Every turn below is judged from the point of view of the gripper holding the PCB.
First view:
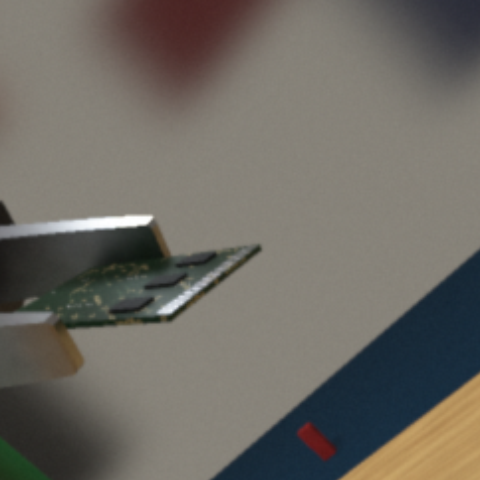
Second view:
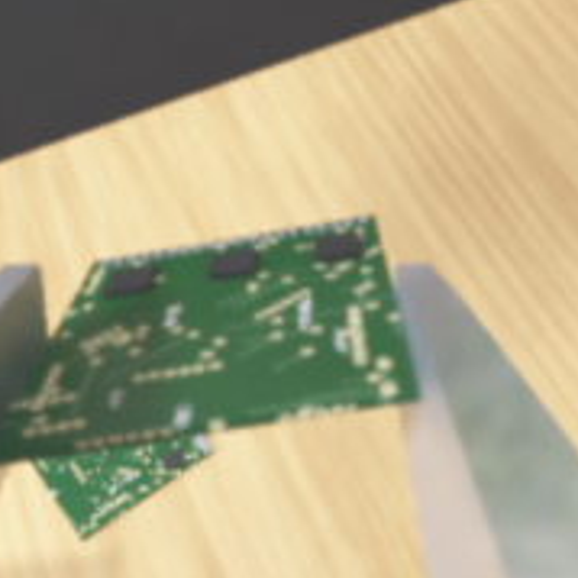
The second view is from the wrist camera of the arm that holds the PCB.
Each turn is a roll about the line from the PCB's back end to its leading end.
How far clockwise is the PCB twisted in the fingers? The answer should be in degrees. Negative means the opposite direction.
-10
